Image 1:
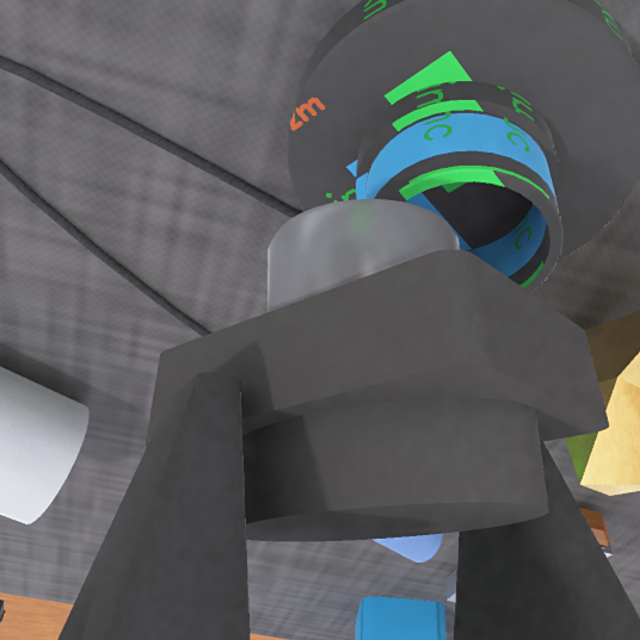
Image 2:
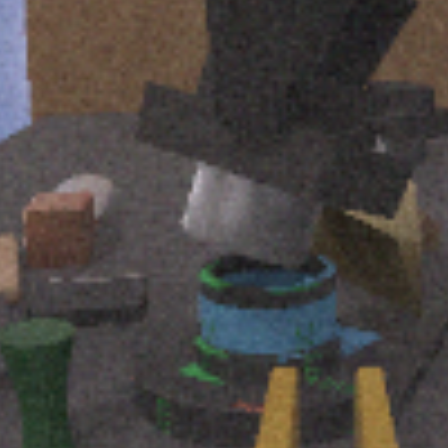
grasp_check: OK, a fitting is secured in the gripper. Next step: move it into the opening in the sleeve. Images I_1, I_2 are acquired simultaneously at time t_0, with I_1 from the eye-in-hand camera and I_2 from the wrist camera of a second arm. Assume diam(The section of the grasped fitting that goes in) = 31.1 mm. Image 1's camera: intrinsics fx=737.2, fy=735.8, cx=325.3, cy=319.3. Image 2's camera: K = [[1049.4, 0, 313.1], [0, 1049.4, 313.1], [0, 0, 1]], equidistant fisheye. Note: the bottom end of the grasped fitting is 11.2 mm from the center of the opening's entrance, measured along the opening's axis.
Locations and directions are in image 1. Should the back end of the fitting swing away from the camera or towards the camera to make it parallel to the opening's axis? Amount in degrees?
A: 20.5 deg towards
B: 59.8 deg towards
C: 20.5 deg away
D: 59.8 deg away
A

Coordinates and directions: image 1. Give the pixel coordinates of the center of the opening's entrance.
[461, 251]

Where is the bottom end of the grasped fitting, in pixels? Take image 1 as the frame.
[362, 246]

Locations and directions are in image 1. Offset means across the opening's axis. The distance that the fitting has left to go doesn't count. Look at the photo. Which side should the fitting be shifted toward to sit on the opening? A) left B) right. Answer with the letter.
B

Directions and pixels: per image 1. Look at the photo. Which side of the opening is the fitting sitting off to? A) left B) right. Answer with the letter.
A

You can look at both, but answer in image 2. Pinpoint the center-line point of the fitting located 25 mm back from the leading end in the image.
[273, 148]

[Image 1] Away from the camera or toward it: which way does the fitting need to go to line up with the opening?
away

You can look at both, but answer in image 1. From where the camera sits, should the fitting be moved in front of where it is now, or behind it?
behind

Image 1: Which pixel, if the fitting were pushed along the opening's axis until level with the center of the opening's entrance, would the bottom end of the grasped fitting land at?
[364, 203]

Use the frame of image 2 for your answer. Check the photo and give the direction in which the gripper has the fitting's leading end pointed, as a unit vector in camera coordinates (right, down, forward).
[-0.30, 0.94, 0.16]

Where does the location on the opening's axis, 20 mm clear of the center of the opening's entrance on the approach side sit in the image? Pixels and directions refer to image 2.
[265, 193]

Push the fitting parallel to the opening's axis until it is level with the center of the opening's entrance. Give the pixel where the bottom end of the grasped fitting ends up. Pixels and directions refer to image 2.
[243, 291]

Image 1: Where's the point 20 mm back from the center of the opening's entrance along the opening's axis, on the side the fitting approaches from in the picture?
[469, 332]

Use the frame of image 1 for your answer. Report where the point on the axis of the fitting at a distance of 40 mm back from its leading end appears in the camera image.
[372, 494]

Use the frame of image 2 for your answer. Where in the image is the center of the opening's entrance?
[266, 267]

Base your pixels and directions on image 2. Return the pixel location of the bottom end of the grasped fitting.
[242, 247]

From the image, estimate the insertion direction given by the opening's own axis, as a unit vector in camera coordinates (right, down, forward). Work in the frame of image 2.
[0.01, 0.94, 0.33]

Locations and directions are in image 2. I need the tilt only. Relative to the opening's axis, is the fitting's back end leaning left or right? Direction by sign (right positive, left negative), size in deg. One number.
18.8

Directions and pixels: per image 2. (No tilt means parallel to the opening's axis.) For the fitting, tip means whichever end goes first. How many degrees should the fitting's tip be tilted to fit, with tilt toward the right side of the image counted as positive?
18.8°
